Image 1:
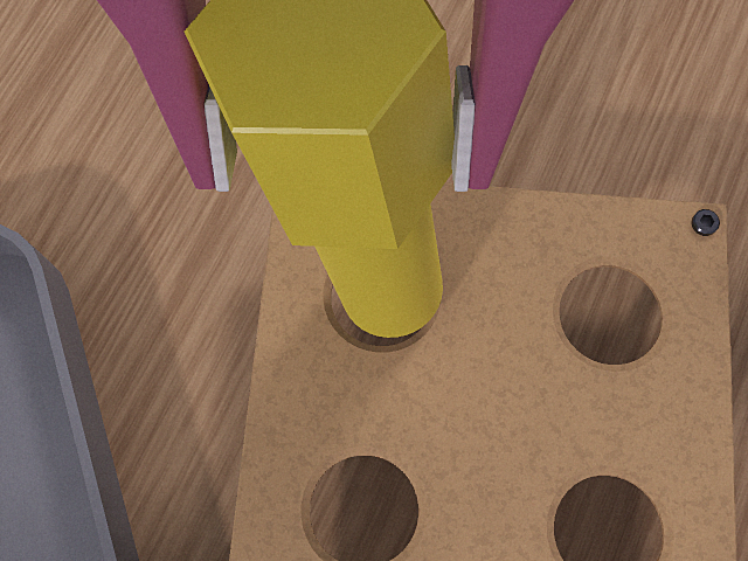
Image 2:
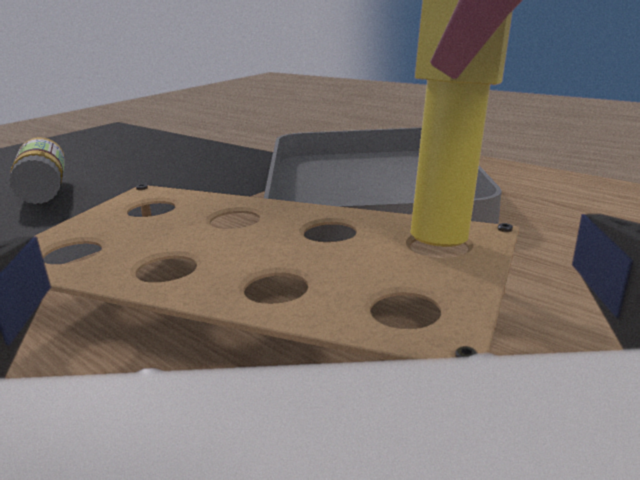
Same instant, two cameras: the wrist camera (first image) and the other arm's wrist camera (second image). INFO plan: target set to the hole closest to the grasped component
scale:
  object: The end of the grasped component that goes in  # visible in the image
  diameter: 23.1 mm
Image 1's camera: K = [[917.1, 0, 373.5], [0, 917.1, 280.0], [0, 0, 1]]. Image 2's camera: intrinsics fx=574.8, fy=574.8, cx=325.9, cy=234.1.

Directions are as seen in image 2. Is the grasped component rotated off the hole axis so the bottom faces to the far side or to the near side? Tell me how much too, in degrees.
7° to the near side
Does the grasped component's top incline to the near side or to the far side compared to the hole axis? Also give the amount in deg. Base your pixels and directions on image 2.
7° to the far side
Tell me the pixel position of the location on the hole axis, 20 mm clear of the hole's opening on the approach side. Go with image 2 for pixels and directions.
(441, 197)
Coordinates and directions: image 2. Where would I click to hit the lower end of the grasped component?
(438, 238)
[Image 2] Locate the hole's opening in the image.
(439, 243)
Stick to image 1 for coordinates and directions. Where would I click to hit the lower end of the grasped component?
(392, 291)
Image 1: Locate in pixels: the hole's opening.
(382, 294)
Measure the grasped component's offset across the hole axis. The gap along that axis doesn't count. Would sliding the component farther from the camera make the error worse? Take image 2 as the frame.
No
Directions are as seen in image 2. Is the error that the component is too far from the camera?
No
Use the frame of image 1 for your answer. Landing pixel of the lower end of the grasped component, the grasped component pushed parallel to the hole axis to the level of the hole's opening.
(392, 294)
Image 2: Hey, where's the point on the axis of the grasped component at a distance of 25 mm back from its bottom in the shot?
(446, 178)
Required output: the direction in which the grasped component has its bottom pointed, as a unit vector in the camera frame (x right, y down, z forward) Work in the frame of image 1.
[0.12, 0.34, 0.93]
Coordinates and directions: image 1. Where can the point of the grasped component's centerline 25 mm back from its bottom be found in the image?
(379, 249)
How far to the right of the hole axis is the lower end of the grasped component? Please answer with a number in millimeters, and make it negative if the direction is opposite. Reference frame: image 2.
-0.3
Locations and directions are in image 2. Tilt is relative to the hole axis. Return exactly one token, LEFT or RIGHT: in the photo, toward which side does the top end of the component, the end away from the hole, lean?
RIGHT
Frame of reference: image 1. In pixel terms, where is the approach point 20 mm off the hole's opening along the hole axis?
(382, 268)
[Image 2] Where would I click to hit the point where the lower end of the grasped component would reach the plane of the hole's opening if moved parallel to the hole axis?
(438, 245)
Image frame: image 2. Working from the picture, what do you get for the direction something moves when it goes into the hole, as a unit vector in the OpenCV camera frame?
[0.04, 0.91, 0.40]
